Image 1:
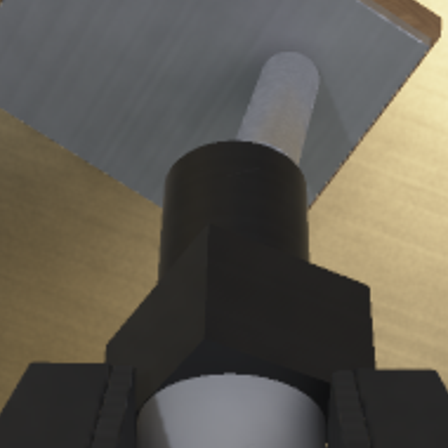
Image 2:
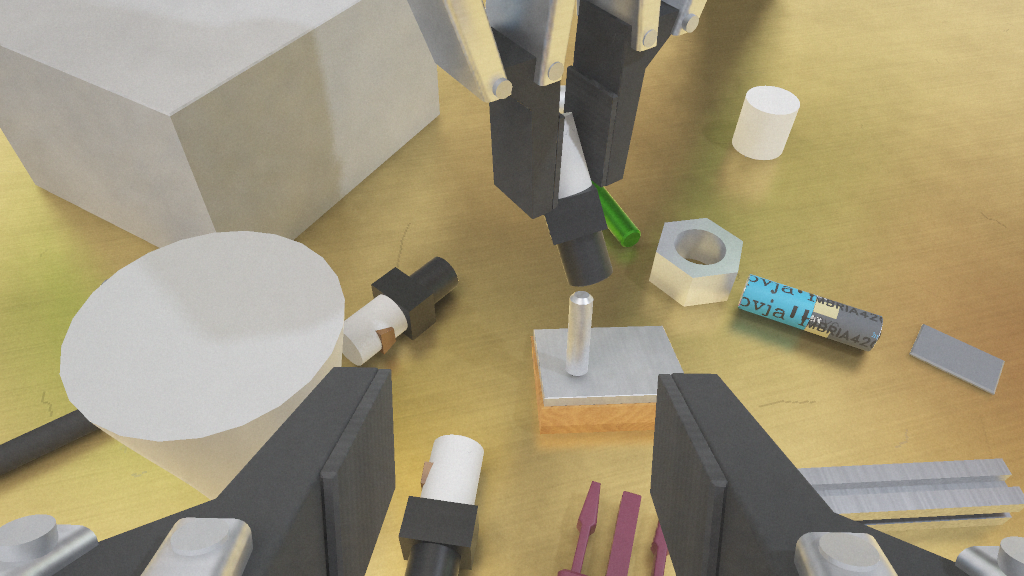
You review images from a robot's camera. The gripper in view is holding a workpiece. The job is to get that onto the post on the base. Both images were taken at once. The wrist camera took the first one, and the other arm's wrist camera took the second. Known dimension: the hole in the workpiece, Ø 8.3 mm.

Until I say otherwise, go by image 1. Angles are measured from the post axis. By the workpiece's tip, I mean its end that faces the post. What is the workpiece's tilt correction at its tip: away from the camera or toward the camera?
The tip needs 17° away from the camera.

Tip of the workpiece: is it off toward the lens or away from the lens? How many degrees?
Toward the lens, 17°

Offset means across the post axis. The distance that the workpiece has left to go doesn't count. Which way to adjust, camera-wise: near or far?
Far.

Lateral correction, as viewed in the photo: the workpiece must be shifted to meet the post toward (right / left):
Right

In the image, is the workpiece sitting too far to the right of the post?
No

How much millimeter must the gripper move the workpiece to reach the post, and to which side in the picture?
1.9 mm to the right

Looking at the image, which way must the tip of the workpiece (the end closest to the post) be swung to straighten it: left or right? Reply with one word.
right
